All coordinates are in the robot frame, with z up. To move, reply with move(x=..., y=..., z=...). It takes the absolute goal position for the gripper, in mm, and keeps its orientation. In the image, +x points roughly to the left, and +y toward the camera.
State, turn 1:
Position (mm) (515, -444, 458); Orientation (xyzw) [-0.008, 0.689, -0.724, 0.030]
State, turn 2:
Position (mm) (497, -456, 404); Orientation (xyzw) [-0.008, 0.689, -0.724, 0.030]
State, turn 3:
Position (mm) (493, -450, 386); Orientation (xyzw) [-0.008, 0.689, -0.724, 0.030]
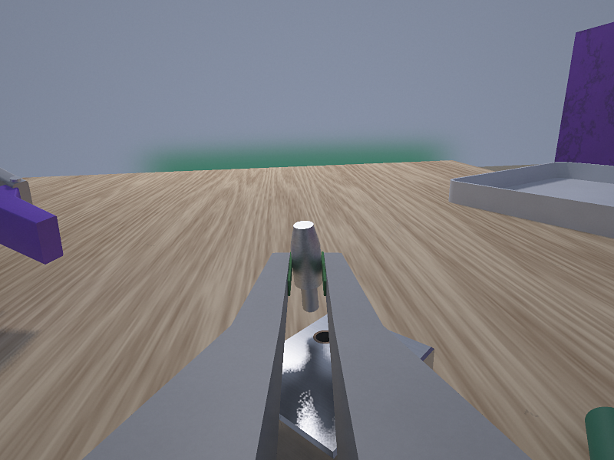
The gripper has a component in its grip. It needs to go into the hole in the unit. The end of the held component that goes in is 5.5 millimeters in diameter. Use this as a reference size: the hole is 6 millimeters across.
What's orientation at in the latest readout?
[-0.008, 0.689, -0.724, 0.030]

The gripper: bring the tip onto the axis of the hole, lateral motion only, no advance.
move(x=488, y=-444, z=386)

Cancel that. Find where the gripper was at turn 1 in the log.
(515, -444, 458)
